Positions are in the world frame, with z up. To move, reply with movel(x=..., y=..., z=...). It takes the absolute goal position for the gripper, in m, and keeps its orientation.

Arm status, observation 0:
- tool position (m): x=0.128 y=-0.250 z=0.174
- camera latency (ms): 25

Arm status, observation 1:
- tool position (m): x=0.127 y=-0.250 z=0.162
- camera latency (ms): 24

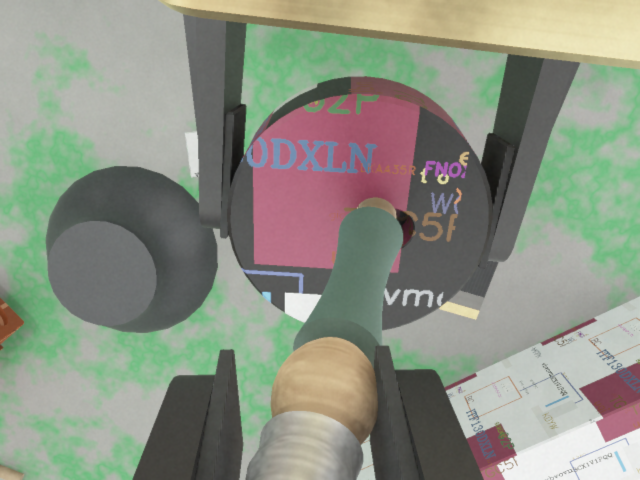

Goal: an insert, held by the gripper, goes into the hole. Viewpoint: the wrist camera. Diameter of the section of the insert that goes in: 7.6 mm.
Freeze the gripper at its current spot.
movel(x=0.127, y=-0.250, z=0.162)

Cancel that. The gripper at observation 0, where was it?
x=0.128 y=-0.250 z=0.174
